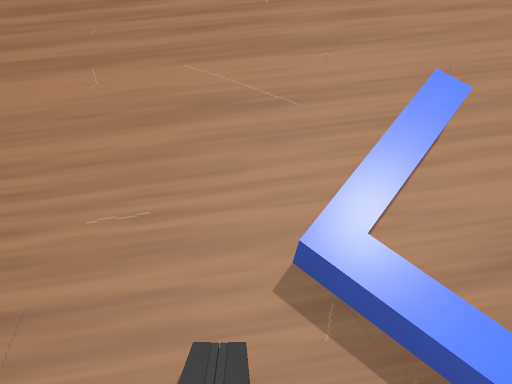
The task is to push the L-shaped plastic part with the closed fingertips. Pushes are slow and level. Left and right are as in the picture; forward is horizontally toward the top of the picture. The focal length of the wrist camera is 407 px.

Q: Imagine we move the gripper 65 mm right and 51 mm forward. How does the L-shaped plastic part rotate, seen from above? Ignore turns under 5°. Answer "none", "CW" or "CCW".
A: none

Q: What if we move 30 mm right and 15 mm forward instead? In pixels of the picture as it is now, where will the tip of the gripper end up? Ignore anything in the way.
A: (307, 320)
